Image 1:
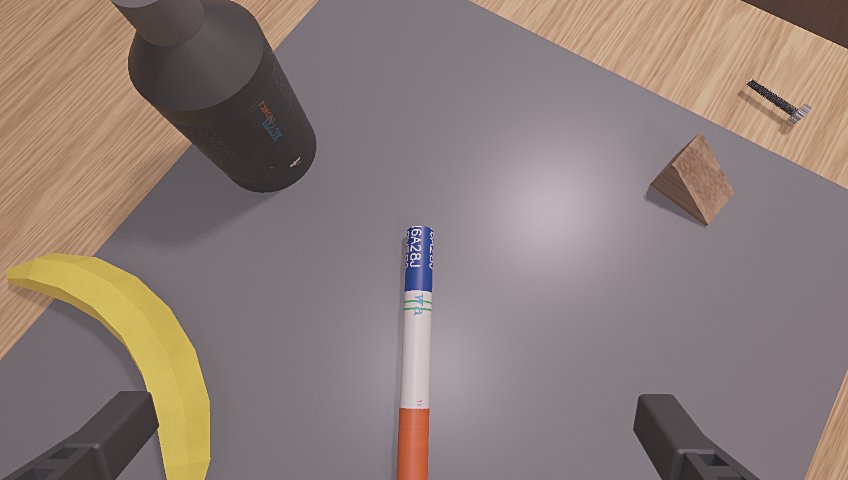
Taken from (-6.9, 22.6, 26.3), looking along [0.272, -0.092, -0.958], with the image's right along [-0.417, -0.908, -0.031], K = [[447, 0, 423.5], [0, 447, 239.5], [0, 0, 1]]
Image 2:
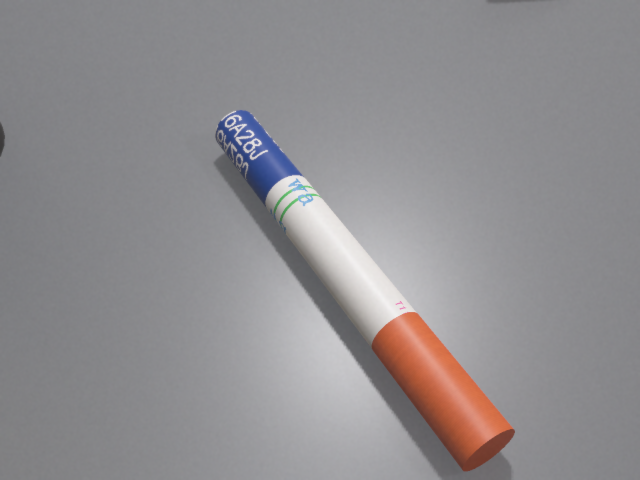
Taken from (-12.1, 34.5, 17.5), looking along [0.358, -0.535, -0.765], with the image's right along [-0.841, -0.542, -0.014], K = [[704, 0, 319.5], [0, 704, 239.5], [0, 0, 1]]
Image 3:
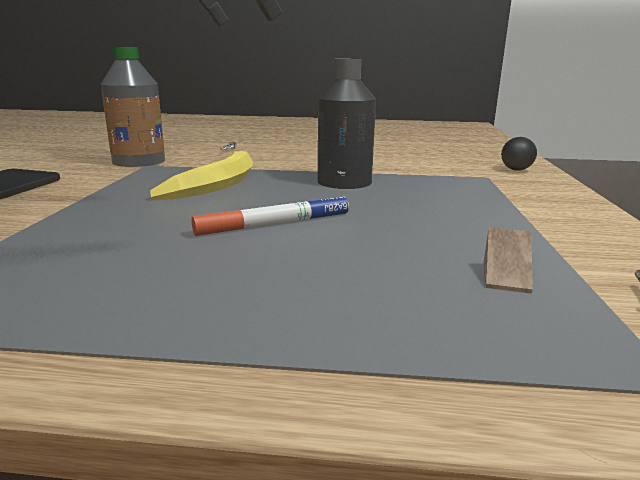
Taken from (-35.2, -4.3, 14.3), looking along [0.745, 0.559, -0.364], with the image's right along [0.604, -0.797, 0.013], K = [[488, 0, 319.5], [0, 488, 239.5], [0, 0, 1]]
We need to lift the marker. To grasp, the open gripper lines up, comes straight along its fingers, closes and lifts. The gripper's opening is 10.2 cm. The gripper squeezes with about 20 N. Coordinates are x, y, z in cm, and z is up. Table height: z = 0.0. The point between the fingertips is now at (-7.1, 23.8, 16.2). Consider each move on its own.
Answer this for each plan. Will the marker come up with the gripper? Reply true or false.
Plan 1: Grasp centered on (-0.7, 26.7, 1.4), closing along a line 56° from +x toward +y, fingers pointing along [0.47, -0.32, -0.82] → false
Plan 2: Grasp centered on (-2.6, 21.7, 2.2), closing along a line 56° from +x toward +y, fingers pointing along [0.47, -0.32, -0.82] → false
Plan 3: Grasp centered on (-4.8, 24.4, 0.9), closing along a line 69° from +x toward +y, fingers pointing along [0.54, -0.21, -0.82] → true
